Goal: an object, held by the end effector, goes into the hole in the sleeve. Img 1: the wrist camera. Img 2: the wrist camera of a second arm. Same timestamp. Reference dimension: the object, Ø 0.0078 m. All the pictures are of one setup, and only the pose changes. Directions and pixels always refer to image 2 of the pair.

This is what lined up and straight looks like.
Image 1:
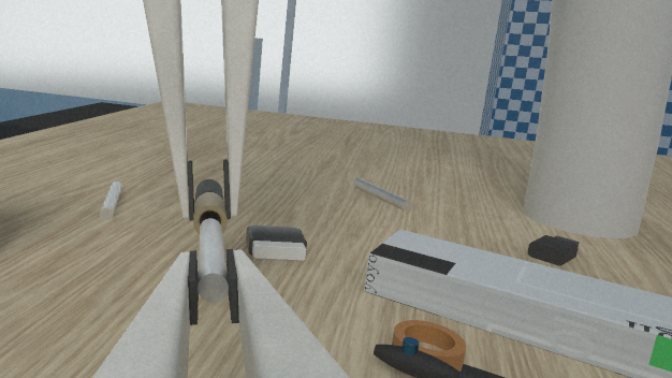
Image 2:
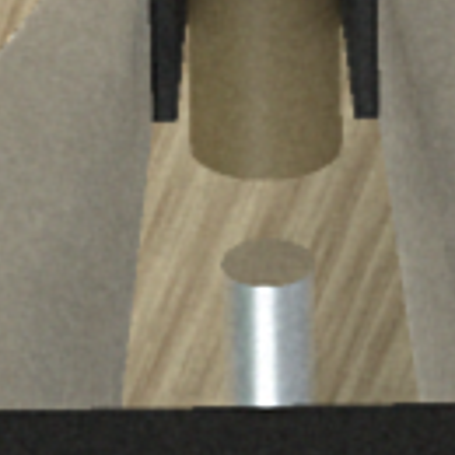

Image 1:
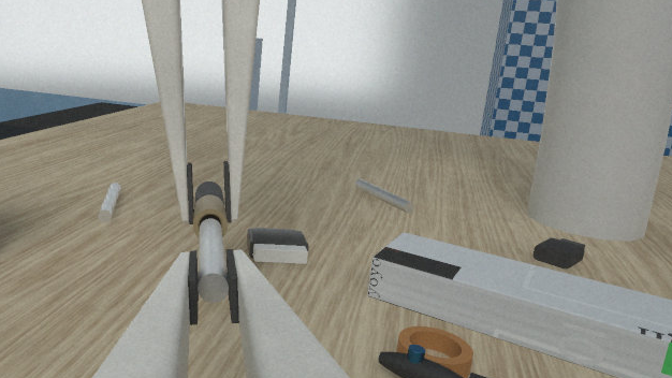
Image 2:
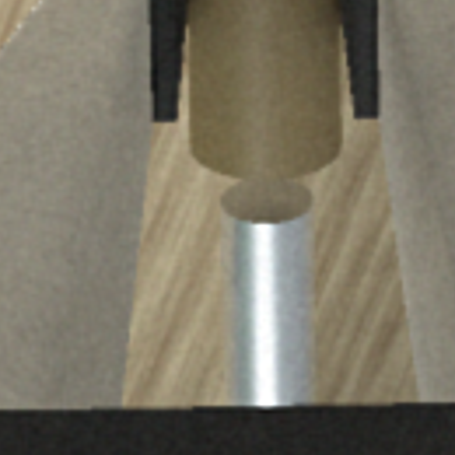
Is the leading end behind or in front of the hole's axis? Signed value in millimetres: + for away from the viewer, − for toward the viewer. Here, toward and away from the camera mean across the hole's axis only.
0.0

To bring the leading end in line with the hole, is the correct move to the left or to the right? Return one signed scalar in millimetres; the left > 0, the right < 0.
0.0

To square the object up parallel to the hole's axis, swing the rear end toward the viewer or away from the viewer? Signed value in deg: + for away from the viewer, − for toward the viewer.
0

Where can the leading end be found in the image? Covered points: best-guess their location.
[267, 200]

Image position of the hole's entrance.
[266, 143]

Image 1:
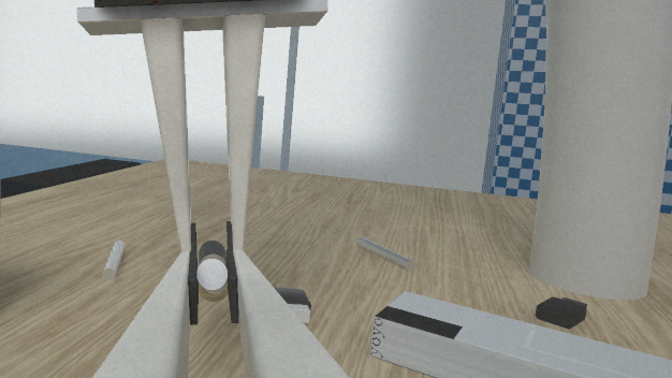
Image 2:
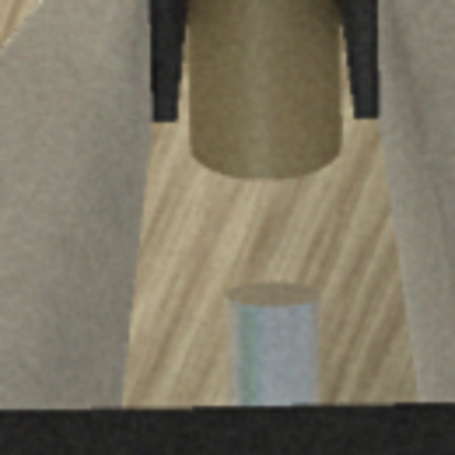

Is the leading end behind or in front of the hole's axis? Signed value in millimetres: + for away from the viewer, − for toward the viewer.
-3.5

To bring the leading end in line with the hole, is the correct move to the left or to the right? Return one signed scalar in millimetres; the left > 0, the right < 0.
0.4

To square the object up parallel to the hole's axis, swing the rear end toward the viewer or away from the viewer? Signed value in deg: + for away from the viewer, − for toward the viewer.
17

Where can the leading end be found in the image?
[273, 294]

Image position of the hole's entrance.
[266, 143]

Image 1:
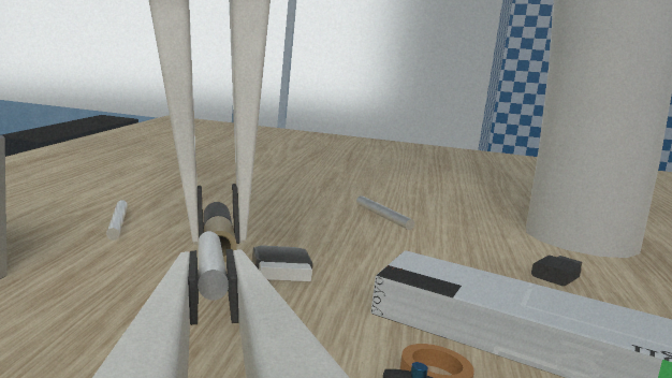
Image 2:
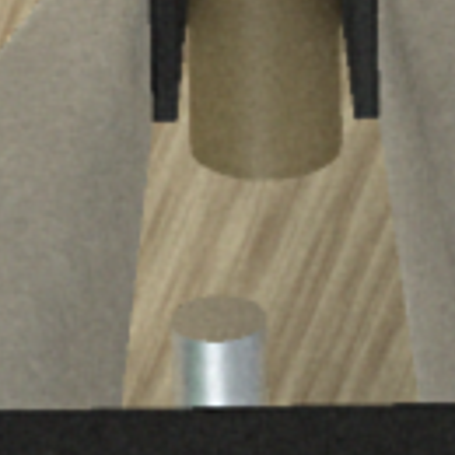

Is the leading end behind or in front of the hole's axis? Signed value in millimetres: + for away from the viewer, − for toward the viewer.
-5.2

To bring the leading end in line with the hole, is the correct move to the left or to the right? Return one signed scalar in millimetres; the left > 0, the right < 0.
-4.2

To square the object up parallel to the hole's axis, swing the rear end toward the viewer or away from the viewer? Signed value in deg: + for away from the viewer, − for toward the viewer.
4

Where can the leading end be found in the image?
[218, 318]

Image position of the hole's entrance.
[266, 143]
